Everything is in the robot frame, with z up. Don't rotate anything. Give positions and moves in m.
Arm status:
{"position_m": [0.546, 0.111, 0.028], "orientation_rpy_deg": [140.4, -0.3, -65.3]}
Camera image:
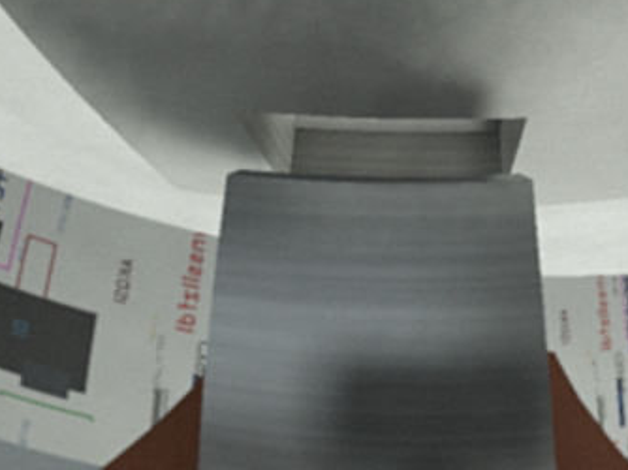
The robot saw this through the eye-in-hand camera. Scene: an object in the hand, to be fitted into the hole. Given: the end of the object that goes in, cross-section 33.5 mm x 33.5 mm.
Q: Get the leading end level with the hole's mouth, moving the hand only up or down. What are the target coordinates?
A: [0.546, 0.111, 0.019]
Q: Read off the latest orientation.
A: [140.4, -0.3, -65.3]
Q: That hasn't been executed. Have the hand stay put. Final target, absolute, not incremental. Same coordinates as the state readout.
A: [0.546, 0.111, 0.028]
